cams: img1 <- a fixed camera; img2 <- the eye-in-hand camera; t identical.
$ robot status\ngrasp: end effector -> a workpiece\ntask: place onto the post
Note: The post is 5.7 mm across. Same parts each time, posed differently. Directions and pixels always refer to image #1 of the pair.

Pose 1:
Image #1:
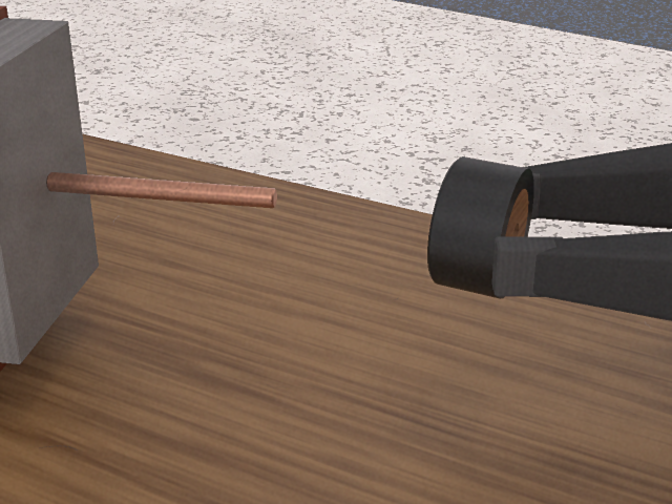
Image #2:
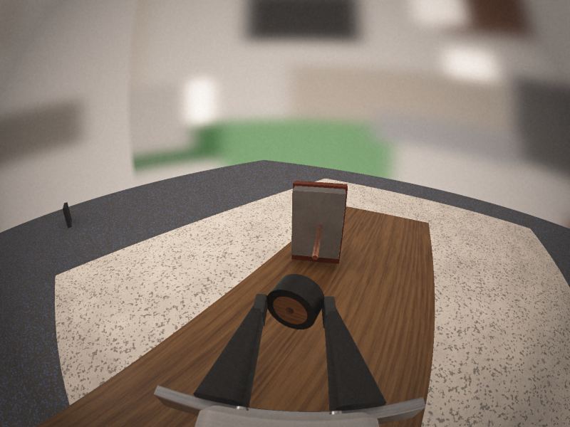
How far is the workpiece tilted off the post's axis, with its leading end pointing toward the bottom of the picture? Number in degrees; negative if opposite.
-7
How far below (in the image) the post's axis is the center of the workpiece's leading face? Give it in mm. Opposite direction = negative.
2.4
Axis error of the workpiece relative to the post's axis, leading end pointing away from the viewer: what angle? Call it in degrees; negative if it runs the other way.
13
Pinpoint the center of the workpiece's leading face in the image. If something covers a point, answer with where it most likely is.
(448, 220)
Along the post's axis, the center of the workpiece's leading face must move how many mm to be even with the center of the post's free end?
48.7 mm

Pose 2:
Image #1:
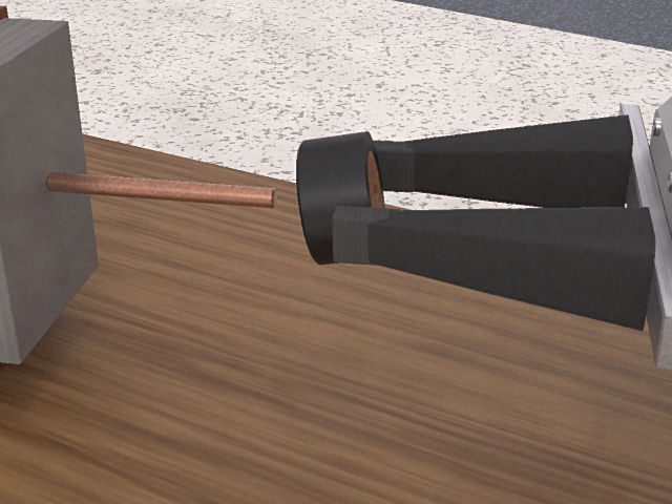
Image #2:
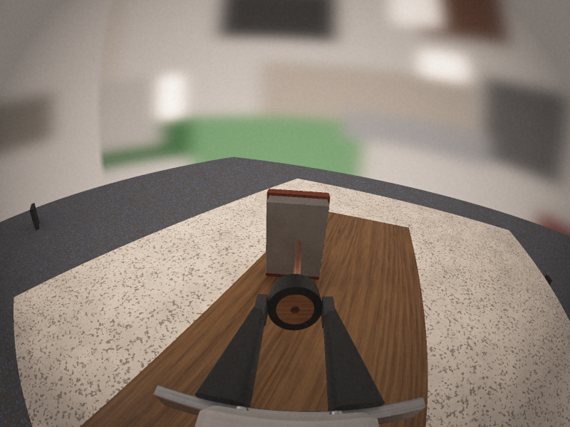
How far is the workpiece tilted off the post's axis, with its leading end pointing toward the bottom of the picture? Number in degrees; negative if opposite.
11
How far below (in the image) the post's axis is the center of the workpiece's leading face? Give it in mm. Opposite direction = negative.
0.6
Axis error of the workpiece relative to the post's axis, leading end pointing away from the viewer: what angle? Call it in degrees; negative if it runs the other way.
1
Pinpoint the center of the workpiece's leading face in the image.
(310, 203)
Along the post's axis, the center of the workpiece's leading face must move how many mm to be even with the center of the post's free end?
10.3 mm

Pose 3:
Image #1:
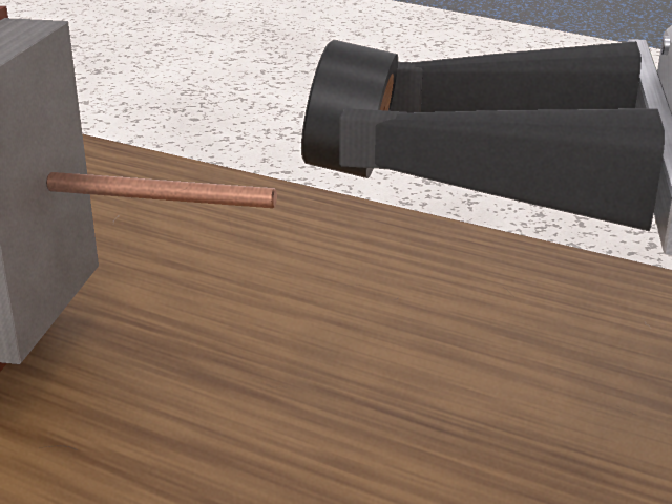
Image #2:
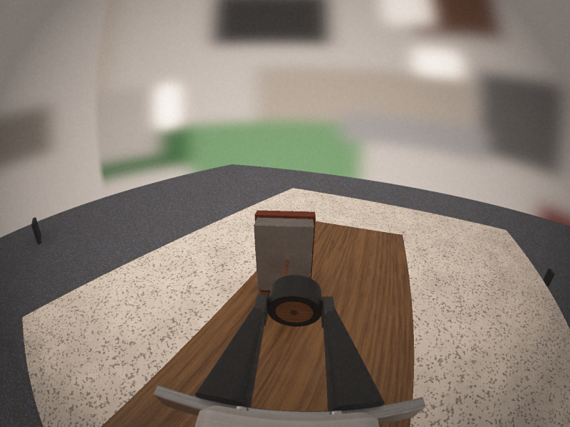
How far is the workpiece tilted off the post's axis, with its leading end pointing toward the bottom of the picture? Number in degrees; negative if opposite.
-10
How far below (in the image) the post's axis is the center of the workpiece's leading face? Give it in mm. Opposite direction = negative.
-27.4
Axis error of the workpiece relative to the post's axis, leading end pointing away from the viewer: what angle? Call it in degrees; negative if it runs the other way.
-1
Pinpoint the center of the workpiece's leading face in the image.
(317, 101)
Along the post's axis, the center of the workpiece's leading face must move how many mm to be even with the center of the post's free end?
10.3 mm
